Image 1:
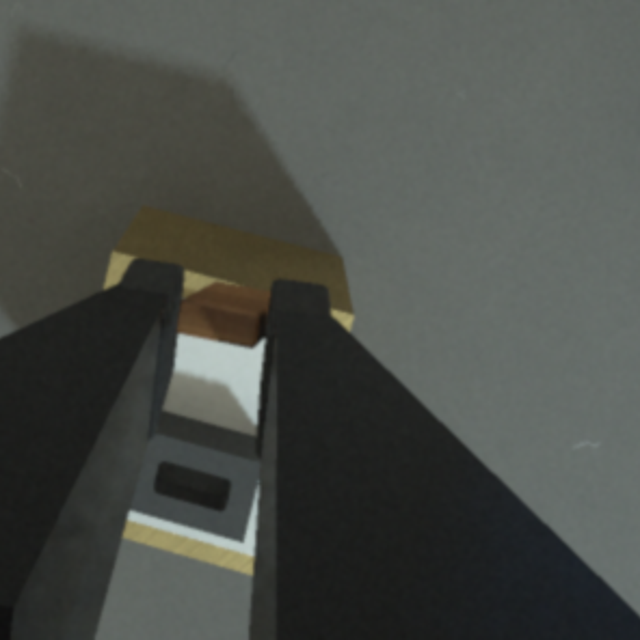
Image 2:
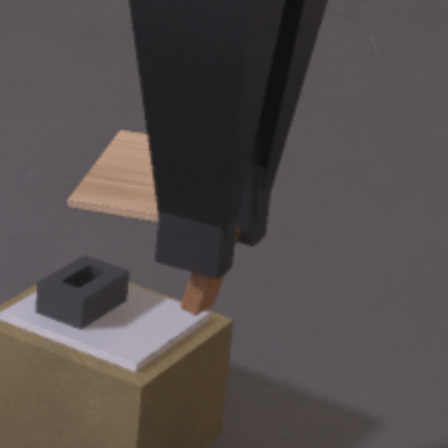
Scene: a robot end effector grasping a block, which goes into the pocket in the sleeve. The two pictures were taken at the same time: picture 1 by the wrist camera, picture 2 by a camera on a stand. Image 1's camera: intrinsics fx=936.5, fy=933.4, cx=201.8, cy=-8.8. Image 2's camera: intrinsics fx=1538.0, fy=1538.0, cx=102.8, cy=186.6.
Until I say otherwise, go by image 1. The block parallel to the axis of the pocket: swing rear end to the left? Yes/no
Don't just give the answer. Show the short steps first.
Tip at (246, 302)
20 mm back along its center line: (222, 319)
If it were straight, that would be at (241, 342)
The difference has a component of 22.1 px to the left
At about 5.86 px/mm, that's 22.1 / 5.86 = 3.8 mm
Its rear end leans asin(3.8 / 20) = 11° that way, so its tip points to the right
=> No
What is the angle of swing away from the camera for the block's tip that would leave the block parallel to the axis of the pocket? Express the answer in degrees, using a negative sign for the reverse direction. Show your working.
Tip at (246, 302)
20 mm back along its center line: (222, 319)
If it were straight, that would be at (241, 342)
The difference has a component of 17.7 px nearer to the camera
At about 5.76 px/mm, that's 17.7 / 5.76 = 3.1 mm
Its rear end leans asin(3.1 / 20) = 9° that way, so its tip points further from the camera
=> -9
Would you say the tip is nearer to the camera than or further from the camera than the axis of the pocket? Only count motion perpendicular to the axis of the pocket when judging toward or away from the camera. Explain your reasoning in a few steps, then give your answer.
Image 1: tip at (246, 302), pocket at (192, 486)
Image 2: tip at (197, 307), pocket at (83, 276)
Let g be the gap along the axis, d the offset away from image 1's camera, and s the offset to the right in image 1
s ≈ 4.5 mm
In image 1 it looks -32.8 mm out along the axis: 0.49 g + 0.87 d - 0.02 s = -32.8
In image 2 it looks -6.6 mm out along the axis: 0.9 g + 0.21 d - 0.39 s = -6.6
Solving: g = 3.9 mm, d = -39.8 mm
=> Nearer
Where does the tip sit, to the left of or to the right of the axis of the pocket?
Right
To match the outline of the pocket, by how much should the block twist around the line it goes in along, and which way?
Clockwise, 7°.
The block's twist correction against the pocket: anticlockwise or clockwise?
The twist correction is clockwise.
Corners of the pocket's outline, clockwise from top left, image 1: (159, 459), (233, 480), (225, 513), (151, 492)
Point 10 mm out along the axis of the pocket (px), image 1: (186, 515)
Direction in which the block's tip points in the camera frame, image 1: [0.25, 0.17, 0.95]
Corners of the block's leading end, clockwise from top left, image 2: (180, 308), (198, 298), (212, 305), (195, 315)
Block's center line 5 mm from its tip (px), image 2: (202, 291)
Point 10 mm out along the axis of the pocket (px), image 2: (85, 246)
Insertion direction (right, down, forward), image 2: [-0.06, 0.92, 0.39]
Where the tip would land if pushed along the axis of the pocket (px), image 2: (195, 319)
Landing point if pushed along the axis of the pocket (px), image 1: (247, 295)
